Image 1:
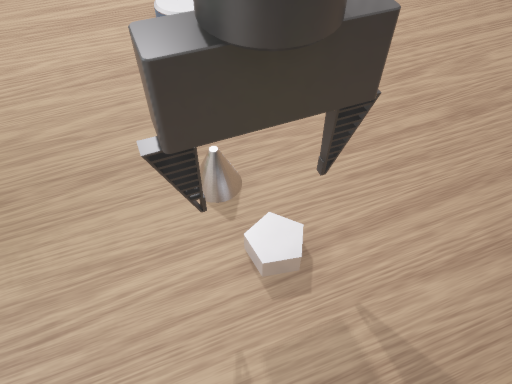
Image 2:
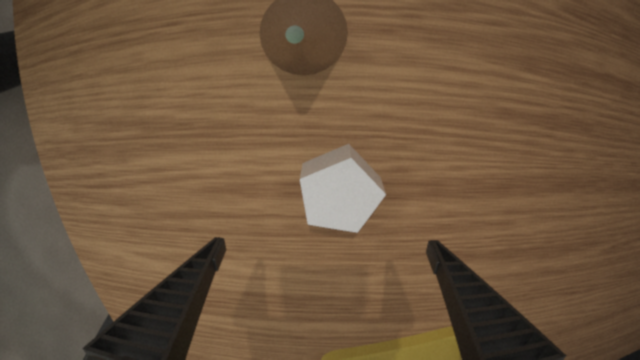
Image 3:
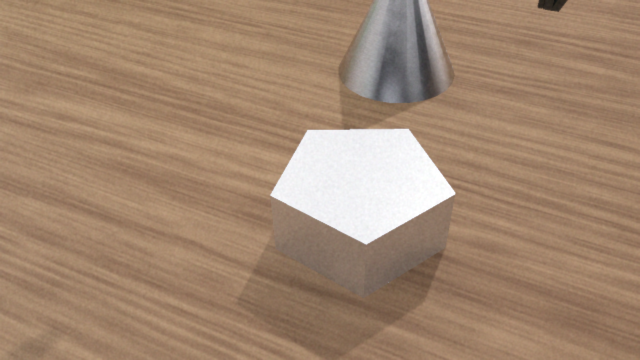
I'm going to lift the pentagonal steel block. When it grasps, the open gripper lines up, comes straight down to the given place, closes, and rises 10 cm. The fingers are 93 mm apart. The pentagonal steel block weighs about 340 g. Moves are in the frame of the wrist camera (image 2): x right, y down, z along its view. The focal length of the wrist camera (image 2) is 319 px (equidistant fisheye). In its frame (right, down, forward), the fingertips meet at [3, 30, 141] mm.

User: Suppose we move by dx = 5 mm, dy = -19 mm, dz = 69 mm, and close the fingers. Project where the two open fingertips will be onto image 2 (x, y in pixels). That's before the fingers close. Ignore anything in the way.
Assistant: [261, 195] and [401, 196]

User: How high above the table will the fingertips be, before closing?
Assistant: 11 mm

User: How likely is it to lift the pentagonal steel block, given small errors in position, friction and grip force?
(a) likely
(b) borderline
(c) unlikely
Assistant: a

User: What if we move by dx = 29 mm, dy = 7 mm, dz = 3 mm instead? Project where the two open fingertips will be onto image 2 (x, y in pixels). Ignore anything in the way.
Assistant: [288, 258] and [478, 255]

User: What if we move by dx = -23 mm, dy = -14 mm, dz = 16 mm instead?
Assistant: [191, 209] and [372, 213]

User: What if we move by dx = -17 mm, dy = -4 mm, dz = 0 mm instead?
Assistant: [192, 233] and [392, 238]

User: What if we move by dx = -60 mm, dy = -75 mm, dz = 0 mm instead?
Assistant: [122, 94] and [296, 82]
